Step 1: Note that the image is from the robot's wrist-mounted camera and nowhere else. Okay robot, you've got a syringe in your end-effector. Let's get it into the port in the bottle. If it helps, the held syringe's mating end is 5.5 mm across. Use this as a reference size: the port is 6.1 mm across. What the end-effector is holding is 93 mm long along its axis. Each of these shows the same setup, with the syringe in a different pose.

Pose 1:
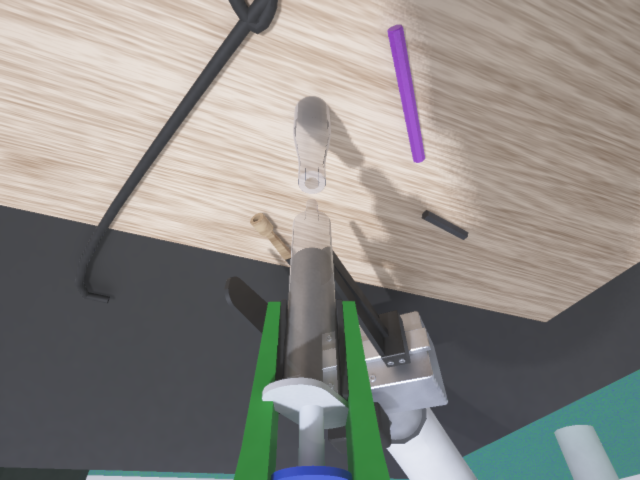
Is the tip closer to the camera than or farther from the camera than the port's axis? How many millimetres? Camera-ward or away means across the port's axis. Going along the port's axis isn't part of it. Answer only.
0.0 mm

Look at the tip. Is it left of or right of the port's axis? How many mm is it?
0.0 mm

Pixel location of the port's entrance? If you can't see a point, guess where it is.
[311, 183]

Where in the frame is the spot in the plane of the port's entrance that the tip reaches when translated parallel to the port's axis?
[311, 183]

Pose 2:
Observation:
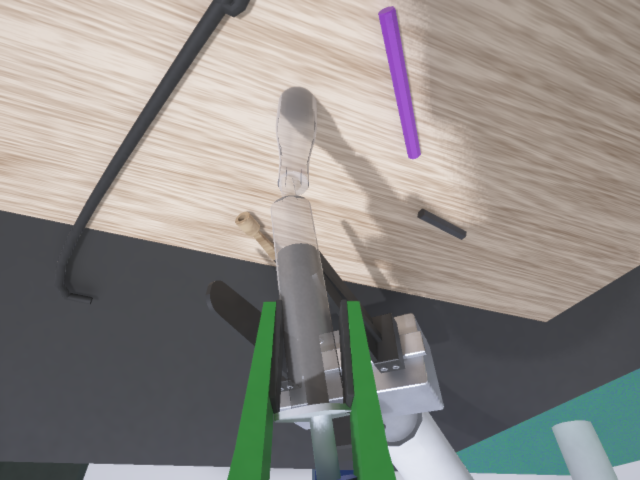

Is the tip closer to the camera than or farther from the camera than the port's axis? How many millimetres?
Closer, 4.1 mm

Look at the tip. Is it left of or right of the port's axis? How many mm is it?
Left, 2.4 mm

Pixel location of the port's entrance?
[293, 184]

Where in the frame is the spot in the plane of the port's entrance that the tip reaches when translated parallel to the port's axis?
[287, 175]

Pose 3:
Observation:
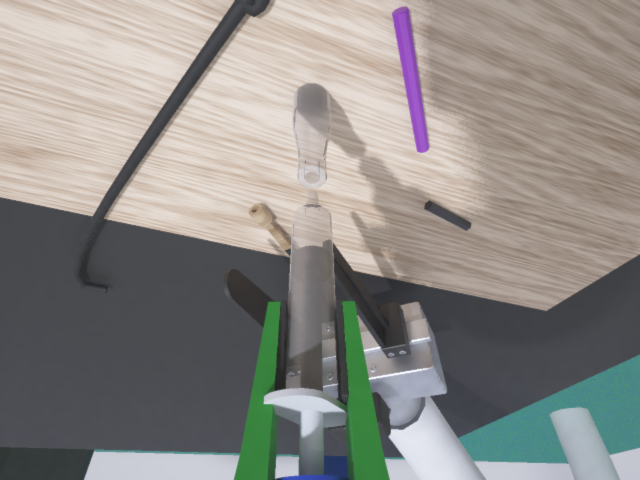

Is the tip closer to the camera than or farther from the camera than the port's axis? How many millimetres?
Farther, 0.3 mm

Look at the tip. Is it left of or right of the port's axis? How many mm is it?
0.0 mm

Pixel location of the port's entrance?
[312, 177]

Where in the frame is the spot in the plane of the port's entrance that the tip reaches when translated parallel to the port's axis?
[312, 178]

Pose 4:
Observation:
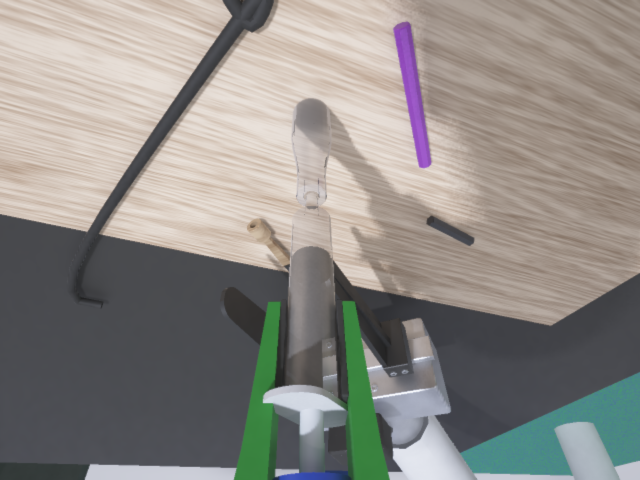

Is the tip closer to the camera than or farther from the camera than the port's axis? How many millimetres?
0.0 mm

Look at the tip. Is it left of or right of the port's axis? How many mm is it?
0.0 mm

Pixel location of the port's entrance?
[311, 197]

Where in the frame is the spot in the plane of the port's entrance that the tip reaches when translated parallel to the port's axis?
[311, 197]

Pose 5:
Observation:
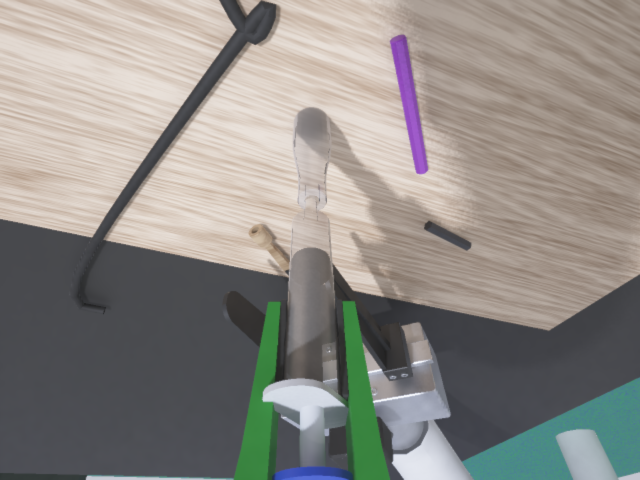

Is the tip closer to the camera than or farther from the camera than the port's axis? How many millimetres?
Closer, 1.9 mm

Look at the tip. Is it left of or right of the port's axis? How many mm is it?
Left, 0.6 mm

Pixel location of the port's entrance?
[312, 201]

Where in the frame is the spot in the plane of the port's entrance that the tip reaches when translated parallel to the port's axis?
[310, 197]
